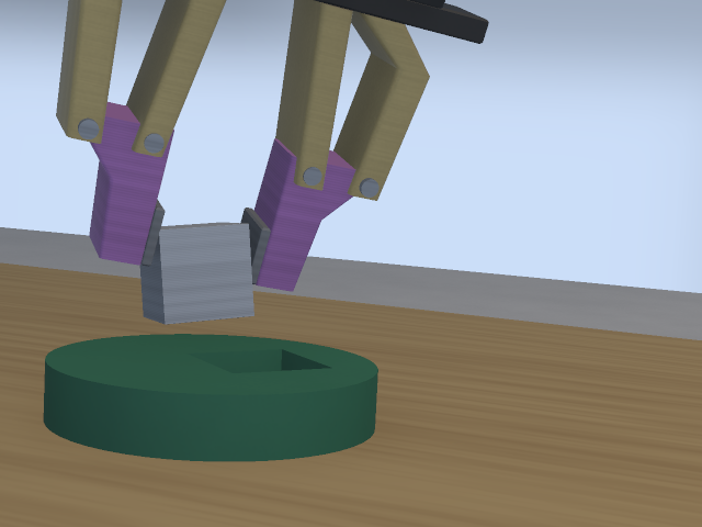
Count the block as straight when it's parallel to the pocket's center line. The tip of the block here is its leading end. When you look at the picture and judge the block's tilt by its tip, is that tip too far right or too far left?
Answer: The tip is too far right.
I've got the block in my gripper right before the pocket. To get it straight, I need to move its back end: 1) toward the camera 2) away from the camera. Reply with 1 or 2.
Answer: 1
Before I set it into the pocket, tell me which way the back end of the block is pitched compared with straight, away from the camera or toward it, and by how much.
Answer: Away from the camera by 3°
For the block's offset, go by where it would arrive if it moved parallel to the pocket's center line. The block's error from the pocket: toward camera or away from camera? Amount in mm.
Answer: Away from camera, 39.9 mm.
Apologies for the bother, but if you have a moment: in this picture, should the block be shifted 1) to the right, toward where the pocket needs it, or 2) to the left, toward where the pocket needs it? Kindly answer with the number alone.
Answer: 1
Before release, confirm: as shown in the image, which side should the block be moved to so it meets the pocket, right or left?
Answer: Right
